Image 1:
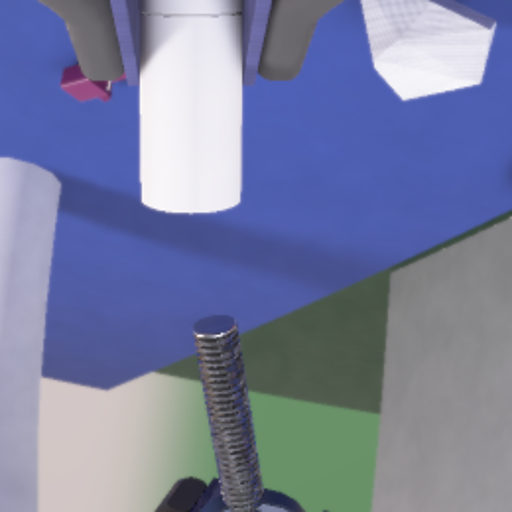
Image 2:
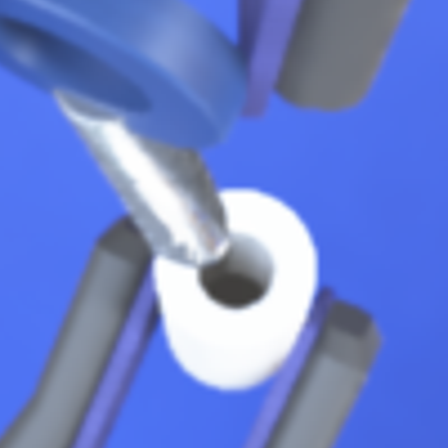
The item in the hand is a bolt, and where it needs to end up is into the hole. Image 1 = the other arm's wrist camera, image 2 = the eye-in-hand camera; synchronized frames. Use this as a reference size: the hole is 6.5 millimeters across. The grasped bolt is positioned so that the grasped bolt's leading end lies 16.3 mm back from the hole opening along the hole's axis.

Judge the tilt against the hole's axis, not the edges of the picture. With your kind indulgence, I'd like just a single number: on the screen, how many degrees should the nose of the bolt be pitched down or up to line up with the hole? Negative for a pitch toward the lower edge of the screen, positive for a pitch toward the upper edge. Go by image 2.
+5°

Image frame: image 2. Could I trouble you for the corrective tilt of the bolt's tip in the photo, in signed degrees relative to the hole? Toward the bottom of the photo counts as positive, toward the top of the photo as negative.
-5°

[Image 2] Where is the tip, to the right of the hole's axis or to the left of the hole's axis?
left

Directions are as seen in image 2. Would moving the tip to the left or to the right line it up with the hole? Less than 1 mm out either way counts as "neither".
right

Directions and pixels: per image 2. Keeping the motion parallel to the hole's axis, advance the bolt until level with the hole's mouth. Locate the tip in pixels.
[193, 267]

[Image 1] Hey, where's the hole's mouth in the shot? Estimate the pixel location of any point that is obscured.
[191, 198]

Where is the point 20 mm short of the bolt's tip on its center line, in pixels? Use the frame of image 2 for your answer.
[139, 137]

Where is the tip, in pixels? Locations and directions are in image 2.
[190, 228]

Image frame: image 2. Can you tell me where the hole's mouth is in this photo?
[235, 268]

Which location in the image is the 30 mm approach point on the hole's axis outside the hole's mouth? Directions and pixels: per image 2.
[238, 188]

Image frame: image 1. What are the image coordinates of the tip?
[214, 324]

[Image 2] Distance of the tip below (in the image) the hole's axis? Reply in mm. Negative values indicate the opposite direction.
0

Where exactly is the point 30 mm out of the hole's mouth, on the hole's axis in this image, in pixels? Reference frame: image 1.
[191, 412]

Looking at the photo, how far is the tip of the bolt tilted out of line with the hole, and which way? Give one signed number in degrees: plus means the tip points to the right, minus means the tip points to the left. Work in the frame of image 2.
8°

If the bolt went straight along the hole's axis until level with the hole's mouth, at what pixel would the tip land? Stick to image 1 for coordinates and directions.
[215, 201]
